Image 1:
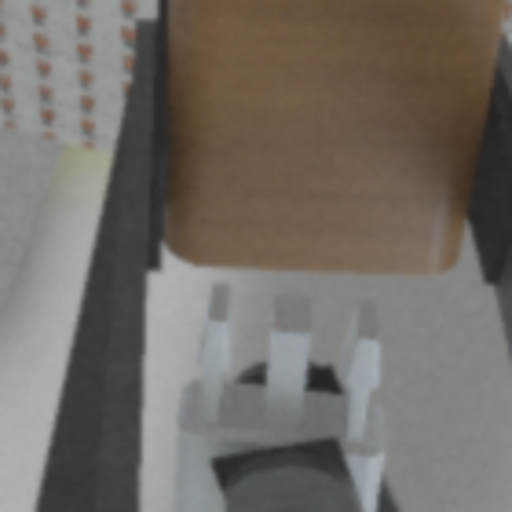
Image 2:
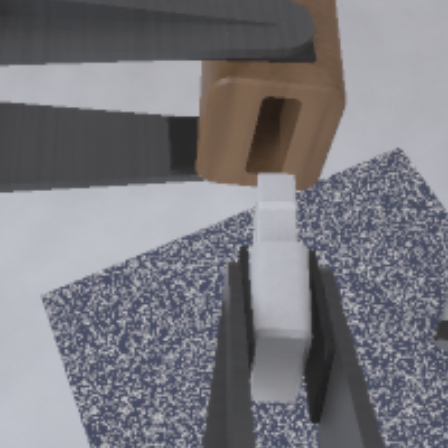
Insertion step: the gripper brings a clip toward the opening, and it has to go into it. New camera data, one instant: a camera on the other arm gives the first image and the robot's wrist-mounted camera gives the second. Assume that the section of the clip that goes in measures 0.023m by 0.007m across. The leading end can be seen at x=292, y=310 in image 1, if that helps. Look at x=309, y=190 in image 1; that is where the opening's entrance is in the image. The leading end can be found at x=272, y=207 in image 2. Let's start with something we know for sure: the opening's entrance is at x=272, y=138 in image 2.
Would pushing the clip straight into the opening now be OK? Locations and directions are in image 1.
No. Turn the clip 7° clockwise, as seen from its back end. Then slide it straight in.
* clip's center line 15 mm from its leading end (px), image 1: x=283, y=398
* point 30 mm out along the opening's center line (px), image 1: x=289, y=377
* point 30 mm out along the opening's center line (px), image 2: x=275, y=252
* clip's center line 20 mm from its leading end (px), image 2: x=274, y=291
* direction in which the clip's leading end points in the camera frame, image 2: [0.07, -0.80, 0.60]
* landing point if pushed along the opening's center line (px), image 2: x=271, y=139
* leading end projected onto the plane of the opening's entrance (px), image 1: x=305, y=191
